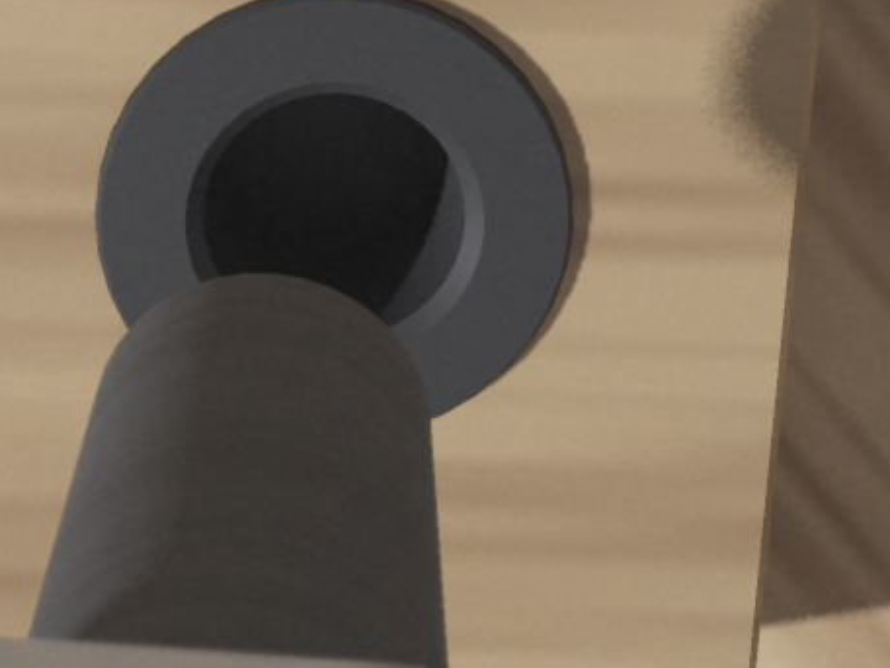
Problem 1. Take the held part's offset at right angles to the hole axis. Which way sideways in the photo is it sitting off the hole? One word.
left
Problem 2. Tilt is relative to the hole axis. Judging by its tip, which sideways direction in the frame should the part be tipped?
Left
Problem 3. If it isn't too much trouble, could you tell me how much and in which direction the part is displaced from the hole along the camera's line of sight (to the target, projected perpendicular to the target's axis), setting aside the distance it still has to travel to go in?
2 mm toward the camera
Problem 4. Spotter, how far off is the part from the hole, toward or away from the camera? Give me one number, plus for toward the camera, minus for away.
+2 mm
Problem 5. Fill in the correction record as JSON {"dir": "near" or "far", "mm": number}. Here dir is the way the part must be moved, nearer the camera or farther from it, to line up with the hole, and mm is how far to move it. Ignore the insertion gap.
{"dir": "far", "mm": 2}
